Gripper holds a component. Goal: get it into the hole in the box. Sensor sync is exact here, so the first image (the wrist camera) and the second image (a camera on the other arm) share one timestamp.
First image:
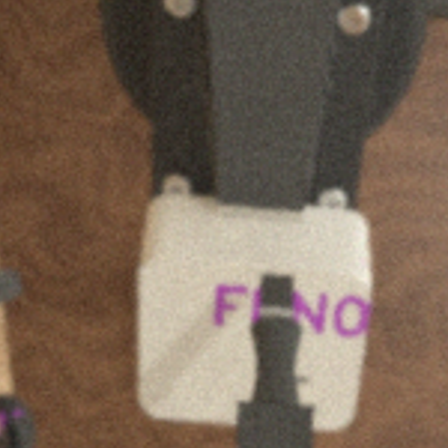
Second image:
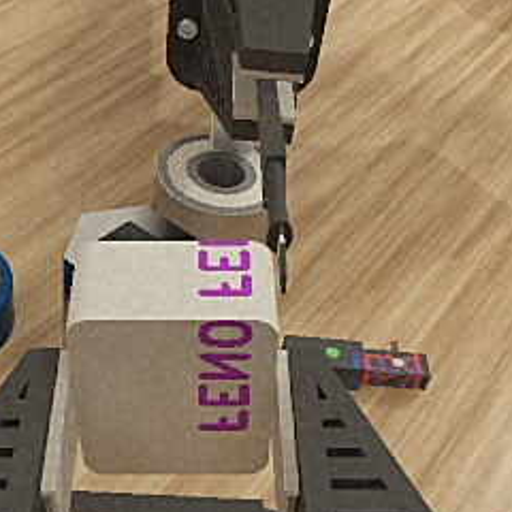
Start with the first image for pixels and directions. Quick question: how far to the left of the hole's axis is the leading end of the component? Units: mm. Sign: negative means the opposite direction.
2.2
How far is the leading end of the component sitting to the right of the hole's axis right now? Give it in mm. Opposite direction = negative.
-2.2
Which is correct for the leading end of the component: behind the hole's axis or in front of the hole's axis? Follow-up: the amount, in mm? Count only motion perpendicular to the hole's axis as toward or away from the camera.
In front, 21.2 mm
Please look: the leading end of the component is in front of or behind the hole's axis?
In front
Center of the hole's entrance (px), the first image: (292, 379)
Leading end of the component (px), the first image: (277, 276)
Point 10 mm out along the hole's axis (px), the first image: (292, 423)
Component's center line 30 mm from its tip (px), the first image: (275, 425)
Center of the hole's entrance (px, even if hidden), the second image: (143, 293)
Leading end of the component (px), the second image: (284, 284)
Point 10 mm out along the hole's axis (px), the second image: (145, 249)
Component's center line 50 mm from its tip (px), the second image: (267, 111)
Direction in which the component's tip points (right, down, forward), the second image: [0.00, 0.74, -0.67]
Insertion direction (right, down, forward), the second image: [0.00, 0.74, -0.67]
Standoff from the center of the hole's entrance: 6.3 mm
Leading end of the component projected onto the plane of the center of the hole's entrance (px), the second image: (286, 312)
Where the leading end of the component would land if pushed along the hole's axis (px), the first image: (277, 249)
